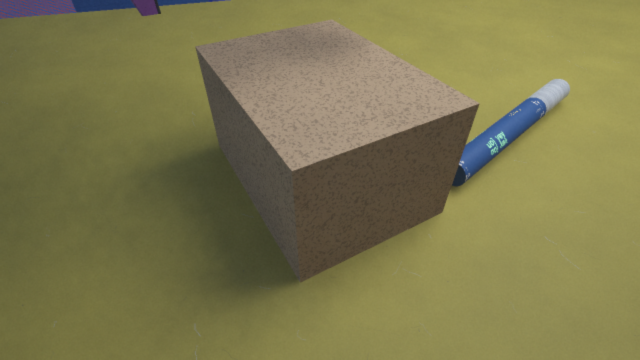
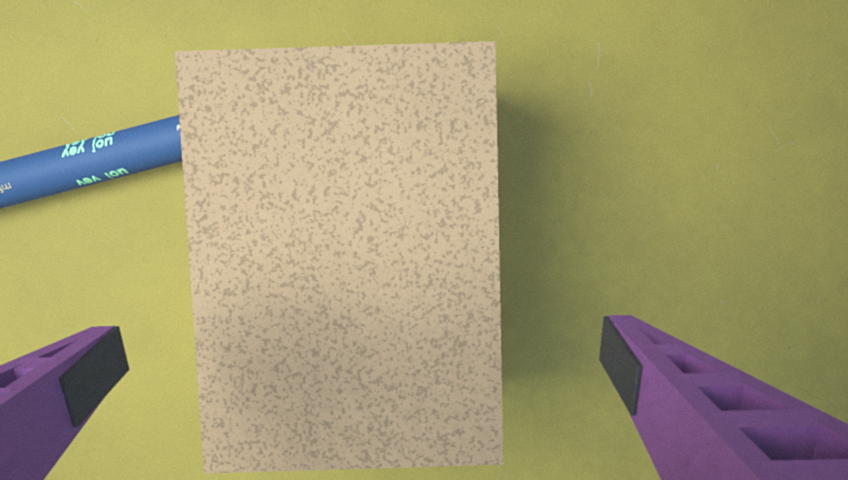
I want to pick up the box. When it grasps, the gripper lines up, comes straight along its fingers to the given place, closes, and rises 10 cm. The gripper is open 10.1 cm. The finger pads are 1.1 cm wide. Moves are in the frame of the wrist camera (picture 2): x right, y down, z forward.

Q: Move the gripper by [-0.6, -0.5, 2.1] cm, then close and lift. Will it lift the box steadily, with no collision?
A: No.
